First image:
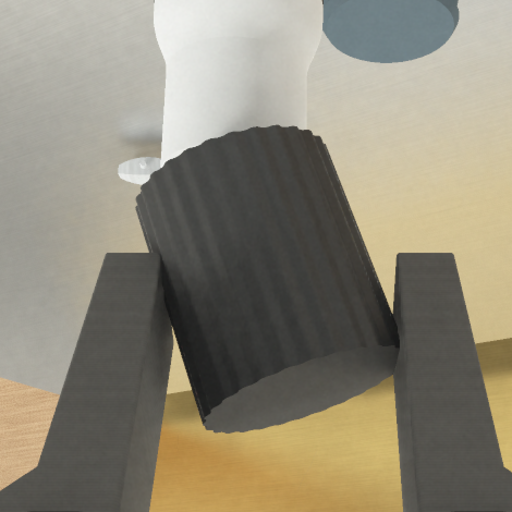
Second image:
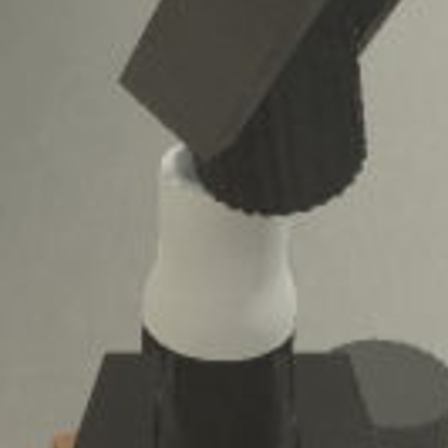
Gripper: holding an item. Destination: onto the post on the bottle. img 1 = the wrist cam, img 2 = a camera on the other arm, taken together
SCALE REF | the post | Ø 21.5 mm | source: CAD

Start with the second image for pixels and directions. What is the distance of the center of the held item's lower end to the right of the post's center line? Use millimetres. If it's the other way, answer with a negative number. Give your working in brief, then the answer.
Leading end at x=280, y=153, post at x=226, y=163
Gap along the axis ≈ 5.5 mm
Pushed straight on, it lands at x=278, y=184
Its miss has a component of 52.4 px right
Scale that way ≈ 6.18 px/mm
Offset = 52.4 / 6.18 = 8.5 mm
So: +8.5

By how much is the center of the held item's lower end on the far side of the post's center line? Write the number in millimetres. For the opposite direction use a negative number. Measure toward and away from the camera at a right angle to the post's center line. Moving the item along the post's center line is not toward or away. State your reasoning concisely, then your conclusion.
The second image: leading end at x=280, y=153, post at x=226, y=163
The first image: leading end at x=232, y=181, post at x=233, y=177
Let g be the gap along the axis, d the offset away from the second image's camera, and s the offset to the right in the second image
s ≈ 8.5 mm
In the second image it looks 2.0 mm out along the axis: 0.88 g + 0.47 d - 0.01 s = 2.0
In the first image it looks -0.1 mm across the axis (right is positive): -0.81 d - 0.58 s = -0.1
Solving: g = 5.6 mm, d = -6.0 mm
So: -6.0

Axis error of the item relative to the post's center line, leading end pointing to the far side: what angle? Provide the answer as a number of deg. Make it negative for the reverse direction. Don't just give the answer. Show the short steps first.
If it were straight, the item would be seen about 62° from end-on
It's seen about 46° from end-on
Its back end leans 62 - 46 = 16° to the near side, so its leading end points to the far side
So: +16

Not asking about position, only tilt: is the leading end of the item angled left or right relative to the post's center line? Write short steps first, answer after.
Leading end at x=280, y=153
10 mm back along its center line: x=273, y=107
If it were straight, that would be at x=284, y=96
The difference has a component of 10.6 px left
At about 6.51 px/mm, that's 10.6 / 6.51 = 1.6 mm
Its back end leans asin(1.6 / 10) = 9° that way, so its leading end points right
So: right
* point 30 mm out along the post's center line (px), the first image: x=227, y=374
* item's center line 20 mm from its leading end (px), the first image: x=278, y=312
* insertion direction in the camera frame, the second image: [-0.04, 0.88, 0.47]
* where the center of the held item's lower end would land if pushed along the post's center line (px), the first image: x=233, y=145
